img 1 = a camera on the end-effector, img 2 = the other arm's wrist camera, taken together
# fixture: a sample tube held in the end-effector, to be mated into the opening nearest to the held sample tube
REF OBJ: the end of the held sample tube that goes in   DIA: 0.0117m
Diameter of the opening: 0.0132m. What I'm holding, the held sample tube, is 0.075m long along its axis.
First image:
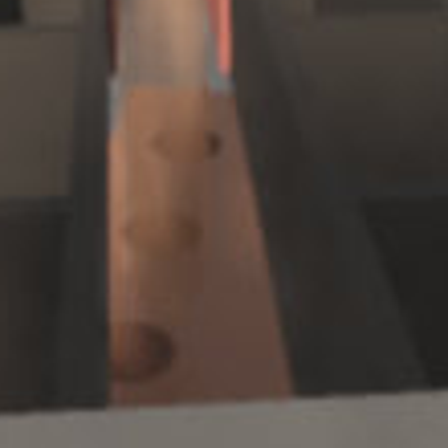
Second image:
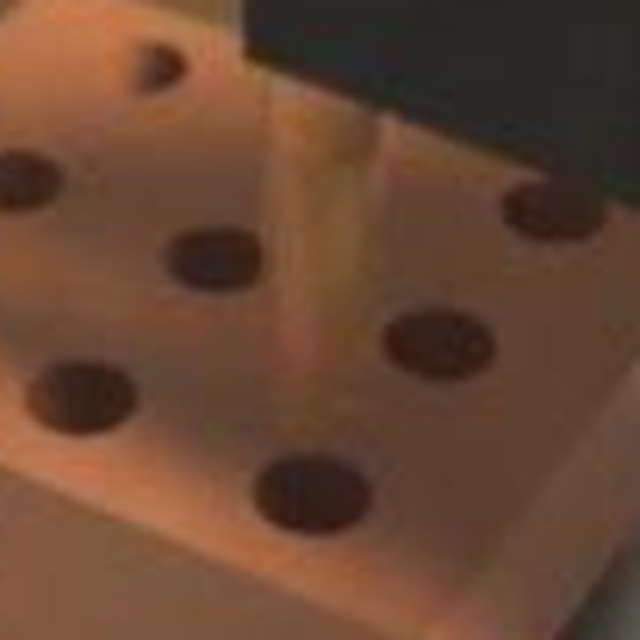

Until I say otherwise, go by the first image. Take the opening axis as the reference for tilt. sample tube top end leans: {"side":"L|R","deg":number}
{"side":"L","deg":2}

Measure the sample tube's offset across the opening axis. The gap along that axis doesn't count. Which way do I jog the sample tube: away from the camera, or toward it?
toward

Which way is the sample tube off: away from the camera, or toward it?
away

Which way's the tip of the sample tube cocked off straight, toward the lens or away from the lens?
Toward

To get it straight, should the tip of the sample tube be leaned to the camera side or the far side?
Lean it 2° to the far side.

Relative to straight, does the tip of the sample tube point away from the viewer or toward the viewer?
toward

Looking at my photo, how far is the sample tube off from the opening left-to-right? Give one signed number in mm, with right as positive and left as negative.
+5 mm

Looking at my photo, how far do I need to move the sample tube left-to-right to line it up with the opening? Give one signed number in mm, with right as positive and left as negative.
-5 mm
